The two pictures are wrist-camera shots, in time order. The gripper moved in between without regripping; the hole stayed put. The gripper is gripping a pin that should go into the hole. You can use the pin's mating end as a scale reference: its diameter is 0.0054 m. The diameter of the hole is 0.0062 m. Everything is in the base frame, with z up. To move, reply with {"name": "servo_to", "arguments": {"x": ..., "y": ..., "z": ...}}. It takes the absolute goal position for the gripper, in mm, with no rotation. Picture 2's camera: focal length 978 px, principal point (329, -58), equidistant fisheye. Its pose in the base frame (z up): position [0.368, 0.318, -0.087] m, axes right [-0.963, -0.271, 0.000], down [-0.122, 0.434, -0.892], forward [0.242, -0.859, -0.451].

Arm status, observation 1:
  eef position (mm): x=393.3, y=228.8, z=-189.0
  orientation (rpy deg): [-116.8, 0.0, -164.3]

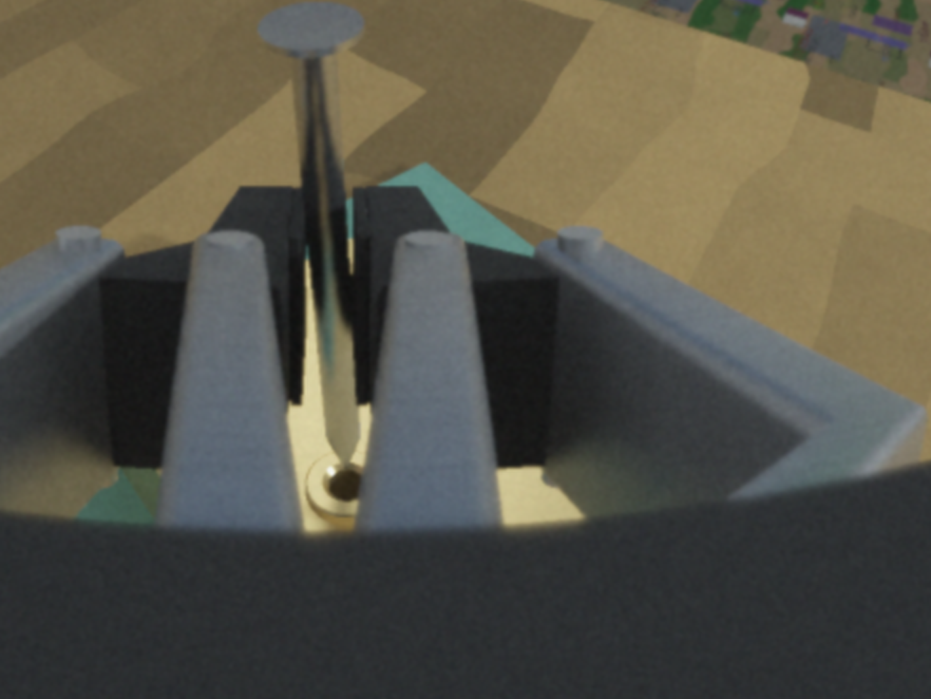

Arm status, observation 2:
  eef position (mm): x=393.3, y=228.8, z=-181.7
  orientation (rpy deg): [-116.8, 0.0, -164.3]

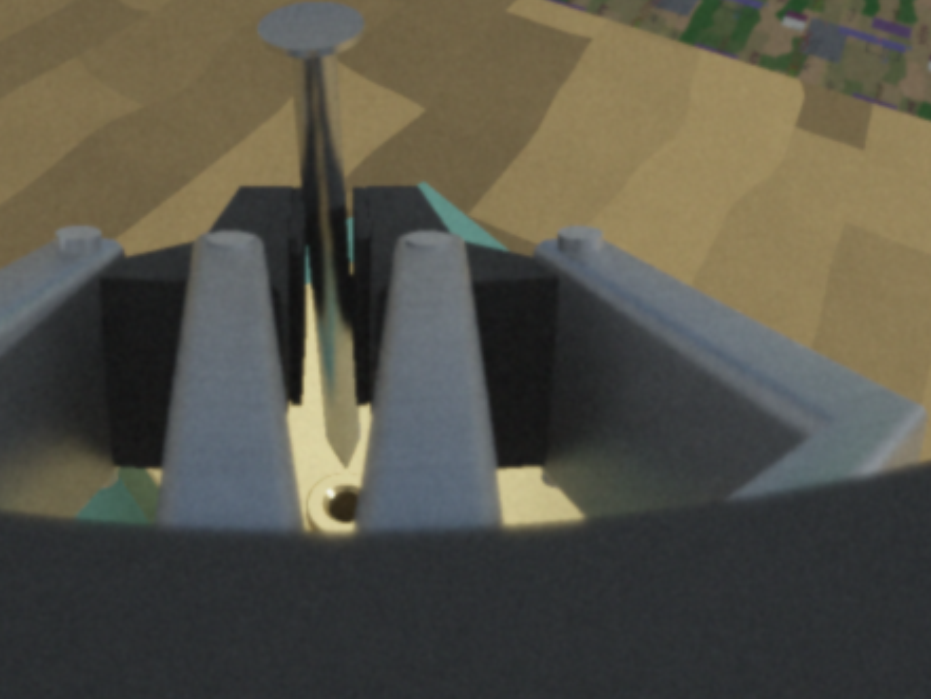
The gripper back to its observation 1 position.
{"name": "servo_to", "arguments": {"x": 393.3, "y": 228.8, "z": -189.0}}

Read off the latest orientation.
[-116.8, 0.0, -164.3]

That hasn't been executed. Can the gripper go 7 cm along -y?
{"name": "servo_to", "arguments": {"x": 393.3, "y": 158.8, "z": -181.7}}
